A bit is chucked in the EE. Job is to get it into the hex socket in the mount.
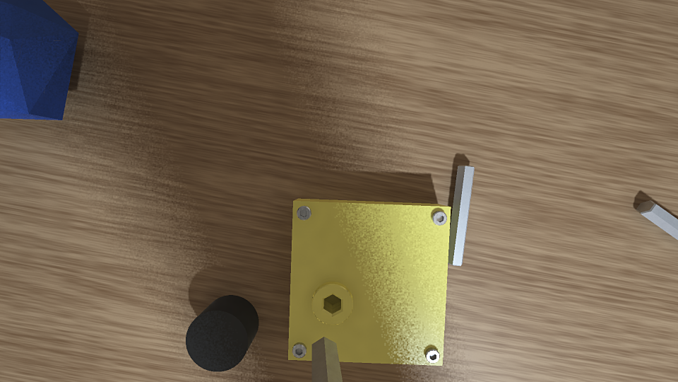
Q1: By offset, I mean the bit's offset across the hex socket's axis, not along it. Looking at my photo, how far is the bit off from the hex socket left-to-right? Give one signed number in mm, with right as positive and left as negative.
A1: -1.9 mm

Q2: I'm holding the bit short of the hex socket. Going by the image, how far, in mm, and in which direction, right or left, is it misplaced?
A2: 1.9 mm, left

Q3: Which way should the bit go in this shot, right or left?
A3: It should go right.

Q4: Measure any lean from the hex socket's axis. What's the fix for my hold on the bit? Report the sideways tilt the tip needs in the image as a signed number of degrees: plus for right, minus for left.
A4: 5°

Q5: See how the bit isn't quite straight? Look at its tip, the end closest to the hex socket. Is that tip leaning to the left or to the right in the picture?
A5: Left

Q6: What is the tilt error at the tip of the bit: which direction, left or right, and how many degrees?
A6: Left, 5°

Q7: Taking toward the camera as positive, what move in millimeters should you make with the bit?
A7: -5.4 mm

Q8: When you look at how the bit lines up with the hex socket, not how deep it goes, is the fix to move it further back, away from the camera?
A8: Yes
